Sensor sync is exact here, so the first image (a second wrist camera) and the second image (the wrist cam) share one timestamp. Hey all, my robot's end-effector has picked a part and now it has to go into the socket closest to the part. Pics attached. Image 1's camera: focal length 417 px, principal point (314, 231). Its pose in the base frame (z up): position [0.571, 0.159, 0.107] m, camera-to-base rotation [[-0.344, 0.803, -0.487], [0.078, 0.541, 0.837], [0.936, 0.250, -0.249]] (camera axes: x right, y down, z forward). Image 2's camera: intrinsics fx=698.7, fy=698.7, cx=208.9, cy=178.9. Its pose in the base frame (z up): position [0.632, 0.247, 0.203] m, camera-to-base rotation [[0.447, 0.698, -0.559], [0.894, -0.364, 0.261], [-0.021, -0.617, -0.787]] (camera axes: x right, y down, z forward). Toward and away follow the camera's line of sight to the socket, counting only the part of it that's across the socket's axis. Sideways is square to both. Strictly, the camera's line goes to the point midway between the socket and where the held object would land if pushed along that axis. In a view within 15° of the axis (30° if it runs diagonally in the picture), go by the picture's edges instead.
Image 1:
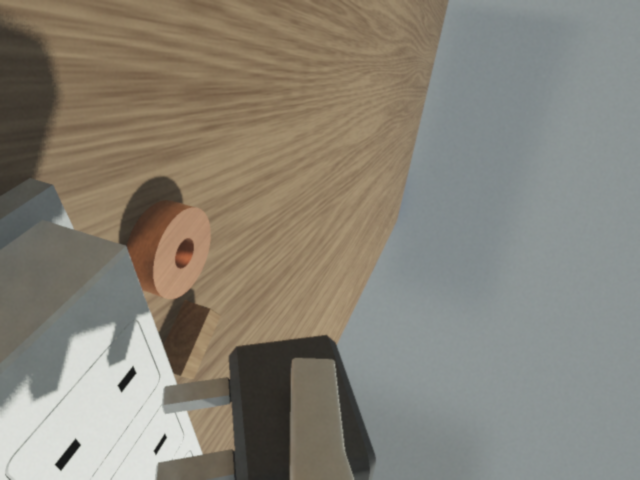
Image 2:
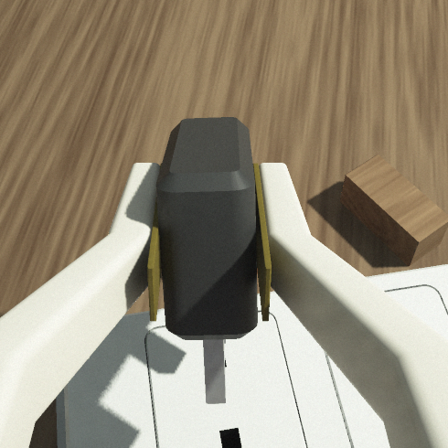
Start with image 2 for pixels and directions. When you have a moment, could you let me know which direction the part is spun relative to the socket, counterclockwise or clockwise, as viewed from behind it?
Clockwise
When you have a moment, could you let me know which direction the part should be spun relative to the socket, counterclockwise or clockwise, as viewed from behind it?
Counterclockwise
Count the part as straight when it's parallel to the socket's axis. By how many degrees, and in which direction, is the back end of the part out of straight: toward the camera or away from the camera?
32.9°, away from the camera
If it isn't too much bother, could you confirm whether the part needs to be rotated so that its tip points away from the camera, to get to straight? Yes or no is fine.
Yes
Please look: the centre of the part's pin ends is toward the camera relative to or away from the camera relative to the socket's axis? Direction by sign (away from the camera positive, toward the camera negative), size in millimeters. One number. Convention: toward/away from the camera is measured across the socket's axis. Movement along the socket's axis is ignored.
0
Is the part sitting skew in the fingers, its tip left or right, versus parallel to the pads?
Right
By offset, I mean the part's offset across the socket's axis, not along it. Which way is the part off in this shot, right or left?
It's off to the left.
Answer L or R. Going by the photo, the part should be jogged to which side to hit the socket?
R
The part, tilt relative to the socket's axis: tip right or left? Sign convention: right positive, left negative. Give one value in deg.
0.9
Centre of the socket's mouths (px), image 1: (99, 414)
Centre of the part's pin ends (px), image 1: (159, 436)
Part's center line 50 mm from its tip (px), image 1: (346, 406)
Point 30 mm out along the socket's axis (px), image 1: (196, 456)
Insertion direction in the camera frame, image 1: [-0.94, -0.25, 0.25]
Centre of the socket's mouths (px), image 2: (223, 398)
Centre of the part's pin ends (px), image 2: (216, 365)
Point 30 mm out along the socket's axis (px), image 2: (222, 344)
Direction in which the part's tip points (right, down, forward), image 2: [0.04, 0.94, 0.33]
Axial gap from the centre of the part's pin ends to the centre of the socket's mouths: 19 mm
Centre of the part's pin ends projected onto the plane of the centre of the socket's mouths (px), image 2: (217, 397)
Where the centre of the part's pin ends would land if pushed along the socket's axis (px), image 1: (99, 410)
